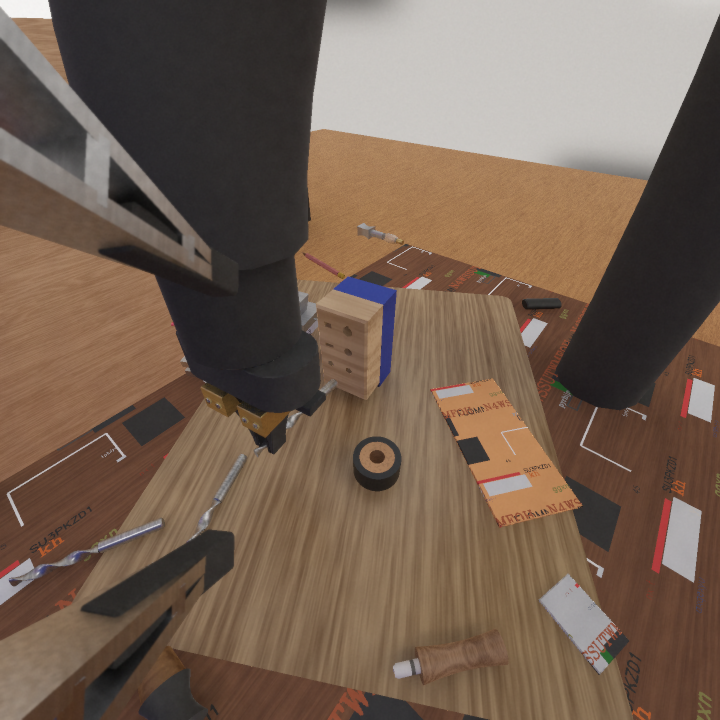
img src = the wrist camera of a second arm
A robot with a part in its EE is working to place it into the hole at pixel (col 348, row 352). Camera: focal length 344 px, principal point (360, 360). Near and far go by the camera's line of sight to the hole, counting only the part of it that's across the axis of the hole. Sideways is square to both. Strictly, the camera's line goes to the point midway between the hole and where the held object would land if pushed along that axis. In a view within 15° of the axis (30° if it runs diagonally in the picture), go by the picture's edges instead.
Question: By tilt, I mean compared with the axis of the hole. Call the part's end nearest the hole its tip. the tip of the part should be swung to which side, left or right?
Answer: left

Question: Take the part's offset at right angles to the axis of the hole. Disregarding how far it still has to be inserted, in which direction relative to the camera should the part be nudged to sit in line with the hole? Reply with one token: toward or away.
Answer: toward

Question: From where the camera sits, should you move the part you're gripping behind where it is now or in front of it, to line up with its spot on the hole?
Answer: In front

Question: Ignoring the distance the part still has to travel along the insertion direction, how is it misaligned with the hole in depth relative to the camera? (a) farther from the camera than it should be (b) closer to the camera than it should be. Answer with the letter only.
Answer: a
